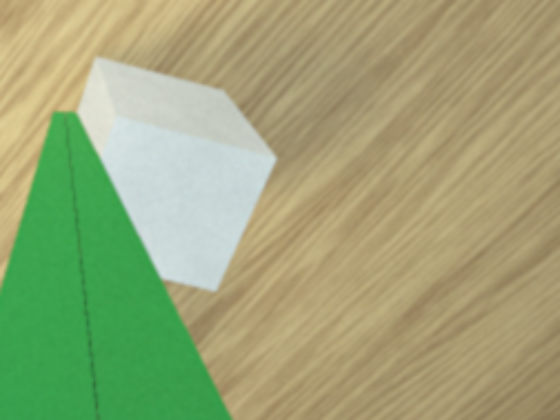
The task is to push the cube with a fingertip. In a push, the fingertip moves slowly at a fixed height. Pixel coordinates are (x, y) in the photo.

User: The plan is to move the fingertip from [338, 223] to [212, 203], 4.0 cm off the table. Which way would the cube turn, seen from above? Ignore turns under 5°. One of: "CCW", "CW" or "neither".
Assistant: neither
